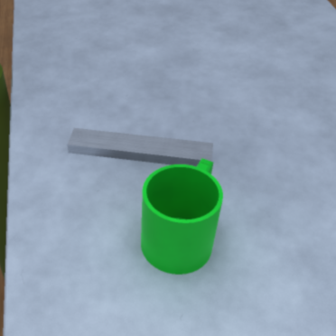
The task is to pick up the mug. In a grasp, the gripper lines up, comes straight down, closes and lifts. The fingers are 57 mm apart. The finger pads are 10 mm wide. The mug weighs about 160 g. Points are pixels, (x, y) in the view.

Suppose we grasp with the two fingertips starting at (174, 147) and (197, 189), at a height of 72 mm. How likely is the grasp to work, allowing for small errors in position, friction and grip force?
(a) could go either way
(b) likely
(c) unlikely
a
